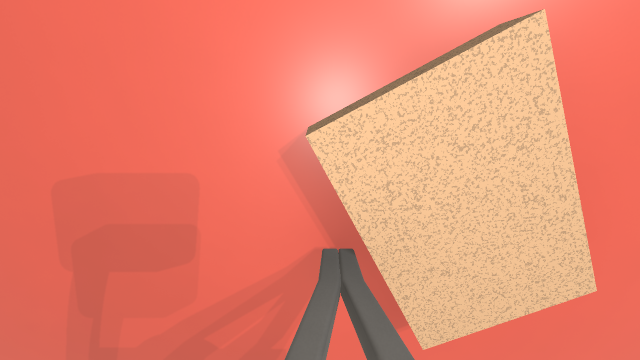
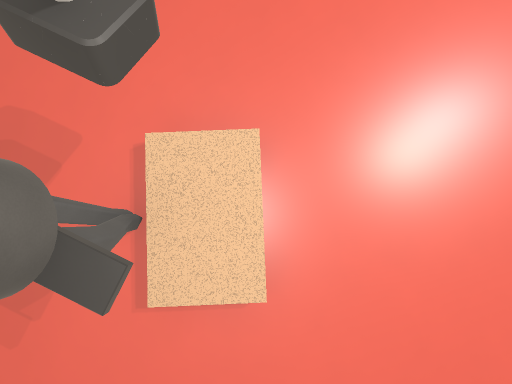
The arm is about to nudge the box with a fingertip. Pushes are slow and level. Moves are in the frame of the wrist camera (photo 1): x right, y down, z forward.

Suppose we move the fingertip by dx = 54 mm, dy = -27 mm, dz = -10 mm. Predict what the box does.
It slides along with almost no turn.

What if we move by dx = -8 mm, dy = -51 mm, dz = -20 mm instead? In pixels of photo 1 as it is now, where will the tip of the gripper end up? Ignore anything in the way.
(324, 160)
